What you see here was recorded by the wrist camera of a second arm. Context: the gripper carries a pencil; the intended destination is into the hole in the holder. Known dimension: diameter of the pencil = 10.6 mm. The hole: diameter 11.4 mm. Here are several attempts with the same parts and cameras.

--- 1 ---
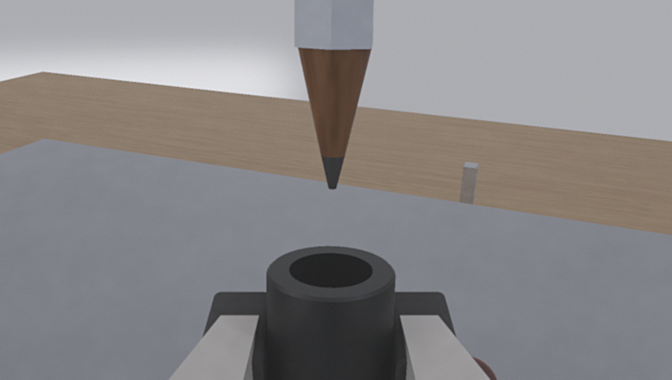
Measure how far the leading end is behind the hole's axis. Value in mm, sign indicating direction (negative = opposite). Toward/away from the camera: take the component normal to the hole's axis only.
0.0
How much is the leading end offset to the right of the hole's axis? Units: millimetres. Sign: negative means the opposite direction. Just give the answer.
0.0
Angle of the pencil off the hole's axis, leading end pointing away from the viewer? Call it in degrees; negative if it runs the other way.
0
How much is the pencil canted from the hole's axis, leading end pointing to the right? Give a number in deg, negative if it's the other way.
0
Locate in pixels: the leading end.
[332, 188]

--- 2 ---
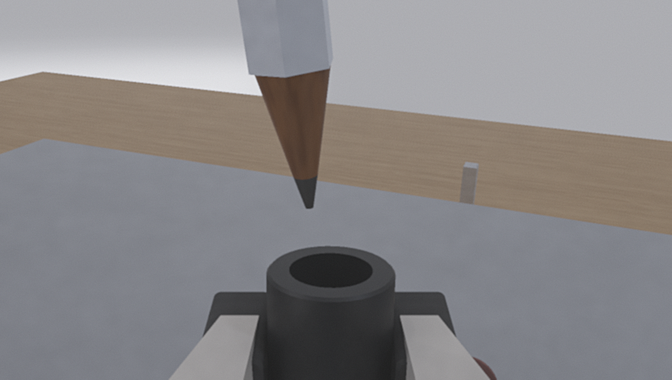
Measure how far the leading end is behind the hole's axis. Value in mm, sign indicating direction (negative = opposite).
-2.5
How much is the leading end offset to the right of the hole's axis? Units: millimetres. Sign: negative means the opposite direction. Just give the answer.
-2.9
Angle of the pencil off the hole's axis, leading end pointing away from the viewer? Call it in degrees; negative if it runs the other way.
6
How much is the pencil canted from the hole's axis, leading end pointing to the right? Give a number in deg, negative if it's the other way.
7
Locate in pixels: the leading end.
[309, 207]

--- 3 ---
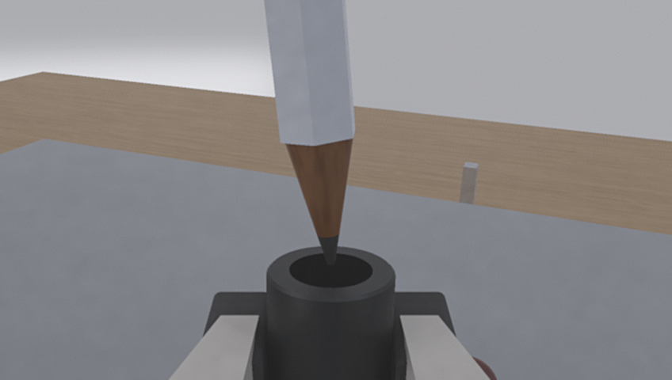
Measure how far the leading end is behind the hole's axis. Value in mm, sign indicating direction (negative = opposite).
1.5
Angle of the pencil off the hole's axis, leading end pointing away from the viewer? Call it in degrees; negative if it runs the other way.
1
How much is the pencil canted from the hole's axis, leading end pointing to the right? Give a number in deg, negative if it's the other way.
6
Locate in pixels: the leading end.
[331, 263]

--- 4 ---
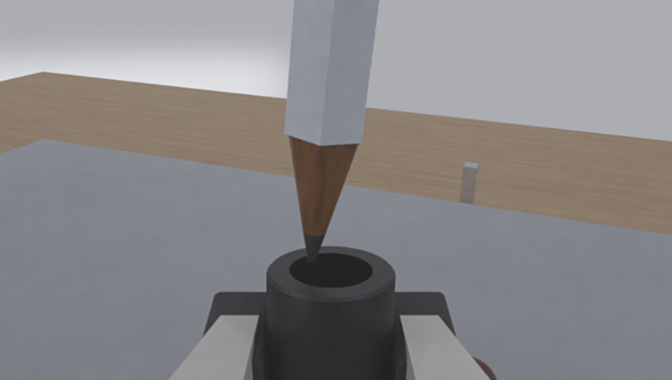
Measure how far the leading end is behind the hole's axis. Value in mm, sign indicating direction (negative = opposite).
-0.8
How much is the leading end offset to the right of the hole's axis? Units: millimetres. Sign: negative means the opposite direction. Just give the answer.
-2.6
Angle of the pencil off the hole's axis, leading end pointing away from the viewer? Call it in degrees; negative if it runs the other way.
6
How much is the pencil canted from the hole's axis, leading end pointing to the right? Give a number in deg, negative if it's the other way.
-5
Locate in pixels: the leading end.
[311, 260]

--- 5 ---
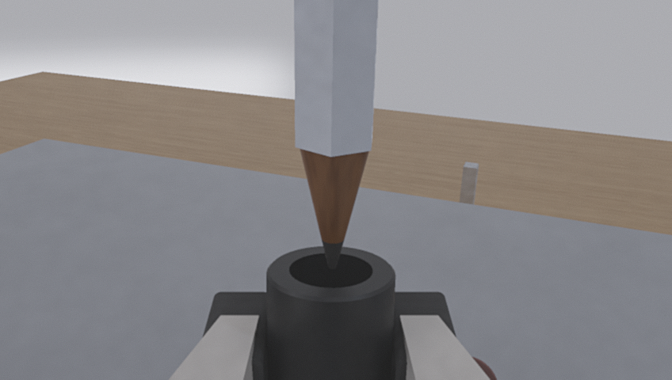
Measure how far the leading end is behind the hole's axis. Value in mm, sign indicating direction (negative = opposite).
0.3
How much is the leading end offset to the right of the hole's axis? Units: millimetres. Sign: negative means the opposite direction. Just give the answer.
0.2
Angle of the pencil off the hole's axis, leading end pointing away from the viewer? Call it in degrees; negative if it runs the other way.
7
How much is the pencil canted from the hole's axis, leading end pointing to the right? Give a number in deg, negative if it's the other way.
0
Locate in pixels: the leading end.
[332, 267]

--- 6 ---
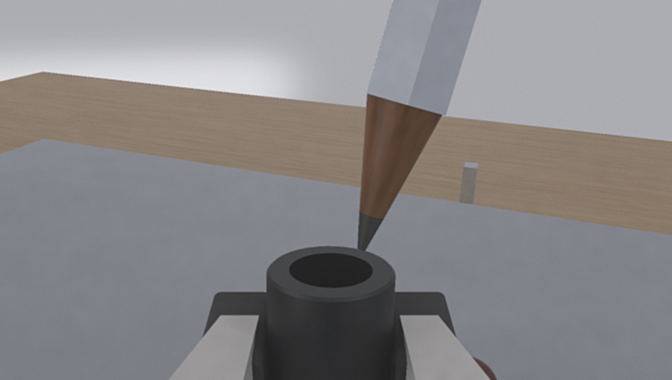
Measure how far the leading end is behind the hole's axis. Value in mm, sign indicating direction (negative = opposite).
-7.7
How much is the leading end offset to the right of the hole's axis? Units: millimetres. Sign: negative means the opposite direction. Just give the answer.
3.8
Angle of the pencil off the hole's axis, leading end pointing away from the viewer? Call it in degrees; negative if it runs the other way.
-7
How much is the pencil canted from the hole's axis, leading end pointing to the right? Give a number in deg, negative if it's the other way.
-14
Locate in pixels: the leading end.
[361, 249]

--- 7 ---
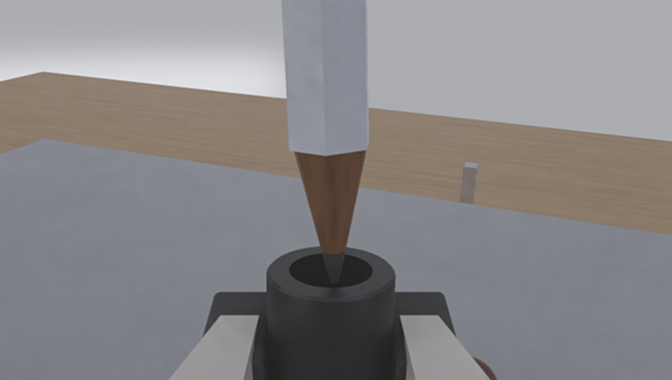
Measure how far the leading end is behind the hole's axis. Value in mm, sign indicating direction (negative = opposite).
-4.1
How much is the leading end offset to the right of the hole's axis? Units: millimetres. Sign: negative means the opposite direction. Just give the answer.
0.5
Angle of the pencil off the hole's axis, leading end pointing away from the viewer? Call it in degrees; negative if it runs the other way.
0
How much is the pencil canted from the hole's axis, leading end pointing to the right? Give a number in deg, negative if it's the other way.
3
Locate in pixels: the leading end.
[334, 281]

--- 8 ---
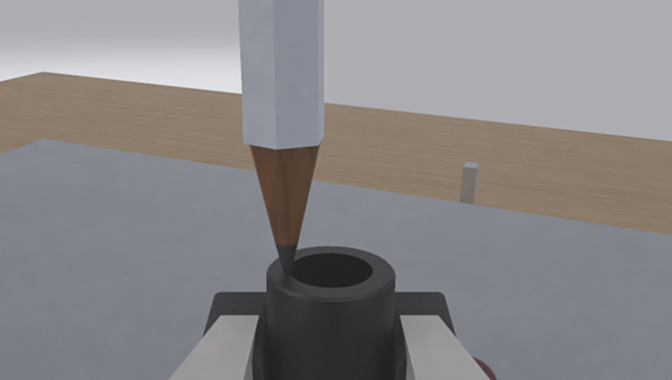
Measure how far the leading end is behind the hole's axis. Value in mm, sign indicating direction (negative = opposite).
-1.4
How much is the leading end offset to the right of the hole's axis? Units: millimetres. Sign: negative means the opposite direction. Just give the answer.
-5.9
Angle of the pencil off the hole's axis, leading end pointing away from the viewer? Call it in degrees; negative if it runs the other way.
0
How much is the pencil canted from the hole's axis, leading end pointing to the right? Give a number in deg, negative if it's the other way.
1
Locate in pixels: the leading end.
[287, 272]
